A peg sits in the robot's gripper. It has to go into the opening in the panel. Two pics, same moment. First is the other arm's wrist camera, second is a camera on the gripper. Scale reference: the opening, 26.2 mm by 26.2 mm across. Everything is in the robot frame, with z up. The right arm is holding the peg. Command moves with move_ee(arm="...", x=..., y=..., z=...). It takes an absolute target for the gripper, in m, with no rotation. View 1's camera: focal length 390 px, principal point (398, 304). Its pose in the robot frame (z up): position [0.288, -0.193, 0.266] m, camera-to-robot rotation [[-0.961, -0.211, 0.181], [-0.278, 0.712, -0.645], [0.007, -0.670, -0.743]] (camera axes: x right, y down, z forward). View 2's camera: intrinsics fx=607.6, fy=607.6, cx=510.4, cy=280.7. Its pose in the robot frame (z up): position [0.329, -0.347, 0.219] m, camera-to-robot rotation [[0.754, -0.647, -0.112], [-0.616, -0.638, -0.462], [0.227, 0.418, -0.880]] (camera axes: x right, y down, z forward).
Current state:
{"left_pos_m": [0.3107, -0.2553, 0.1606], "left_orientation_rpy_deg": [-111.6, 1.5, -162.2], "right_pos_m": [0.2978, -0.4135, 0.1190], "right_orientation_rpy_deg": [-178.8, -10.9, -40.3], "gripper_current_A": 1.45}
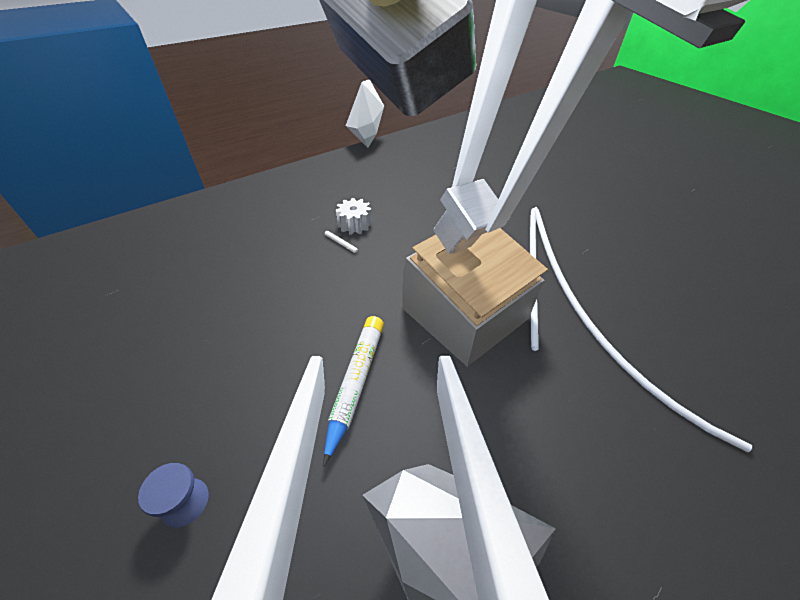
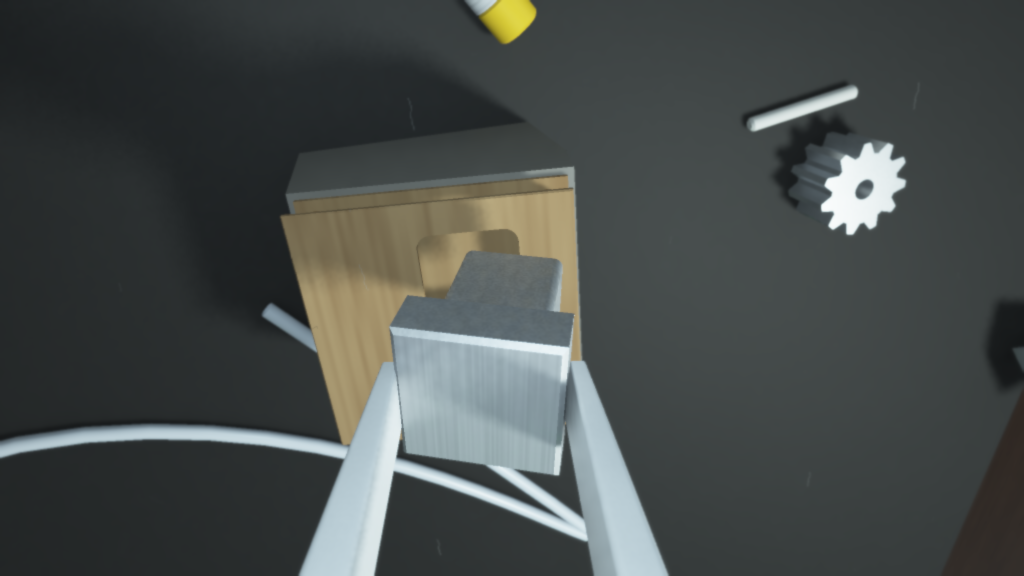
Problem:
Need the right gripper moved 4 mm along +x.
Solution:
move_ee(arm="right", x=0.3018, y=-0.4135, z=0.1190)
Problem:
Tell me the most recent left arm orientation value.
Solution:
[-111.6, 1.5, -162.2]
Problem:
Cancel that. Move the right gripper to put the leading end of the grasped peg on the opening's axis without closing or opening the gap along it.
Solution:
move_ee(arm="right", x=0.2887, y=-0.4089, z=0.1170)
